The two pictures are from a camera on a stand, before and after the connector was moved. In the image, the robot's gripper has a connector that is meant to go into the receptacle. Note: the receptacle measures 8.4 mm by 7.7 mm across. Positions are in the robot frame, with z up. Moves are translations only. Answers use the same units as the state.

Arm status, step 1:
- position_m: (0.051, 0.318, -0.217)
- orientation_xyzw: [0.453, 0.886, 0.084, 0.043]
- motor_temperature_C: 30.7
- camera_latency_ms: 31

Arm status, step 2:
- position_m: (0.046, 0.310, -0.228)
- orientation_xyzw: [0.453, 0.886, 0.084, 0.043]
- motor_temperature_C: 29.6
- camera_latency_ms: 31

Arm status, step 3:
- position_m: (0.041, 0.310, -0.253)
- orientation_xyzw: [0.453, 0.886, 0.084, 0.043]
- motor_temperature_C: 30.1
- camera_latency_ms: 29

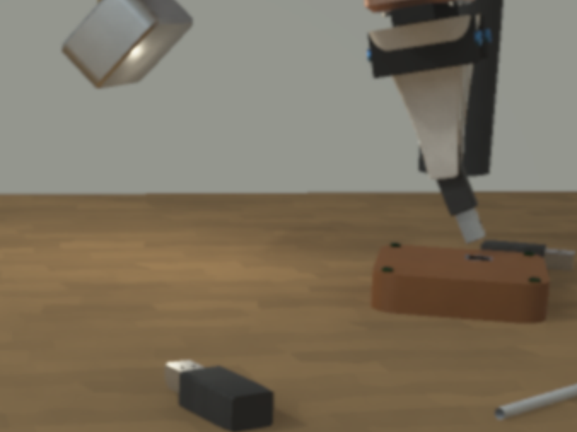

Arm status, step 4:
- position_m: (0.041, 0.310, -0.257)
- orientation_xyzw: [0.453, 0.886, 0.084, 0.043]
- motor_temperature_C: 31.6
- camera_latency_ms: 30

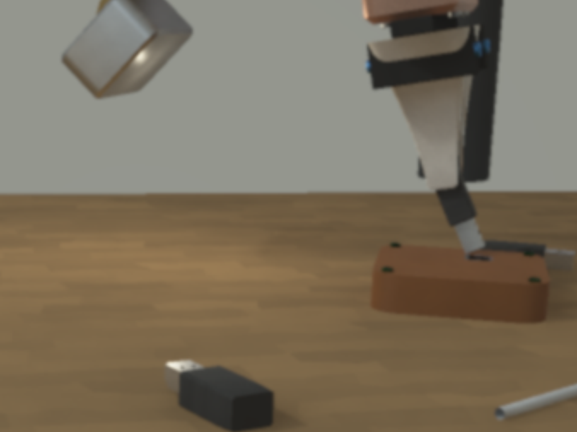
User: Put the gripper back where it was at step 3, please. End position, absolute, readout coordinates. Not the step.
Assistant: (0.041, 0.310, -0.253)
